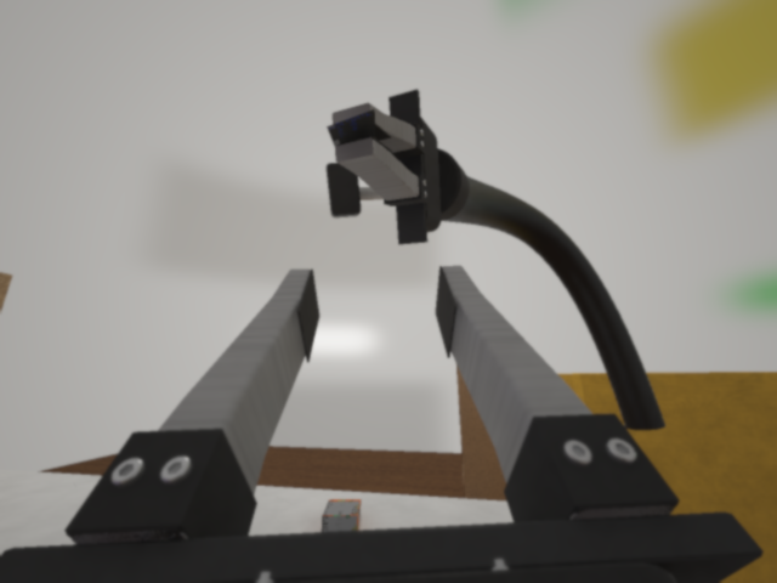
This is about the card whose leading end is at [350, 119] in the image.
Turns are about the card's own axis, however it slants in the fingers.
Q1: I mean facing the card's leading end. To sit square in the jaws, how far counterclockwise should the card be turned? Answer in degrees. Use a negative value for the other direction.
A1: -16.1
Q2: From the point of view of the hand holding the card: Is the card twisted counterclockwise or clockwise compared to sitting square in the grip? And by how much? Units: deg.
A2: Clockwise, 16.1°
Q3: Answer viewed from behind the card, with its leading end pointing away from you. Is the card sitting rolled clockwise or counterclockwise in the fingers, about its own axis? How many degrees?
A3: Clockwise, 16.1°
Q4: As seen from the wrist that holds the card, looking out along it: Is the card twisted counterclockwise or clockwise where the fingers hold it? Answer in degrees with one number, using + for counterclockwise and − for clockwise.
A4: -16.1
